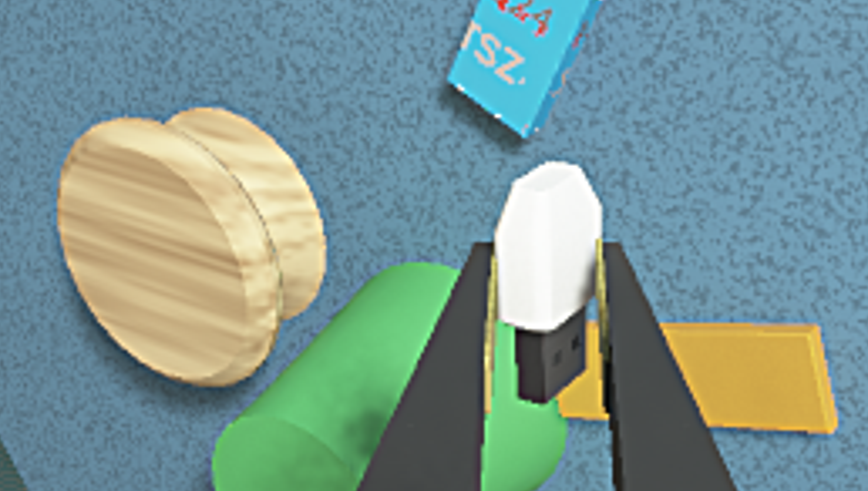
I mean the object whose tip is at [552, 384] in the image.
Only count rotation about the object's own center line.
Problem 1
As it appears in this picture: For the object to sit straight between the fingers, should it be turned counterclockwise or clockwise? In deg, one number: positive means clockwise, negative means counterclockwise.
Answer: -30.4
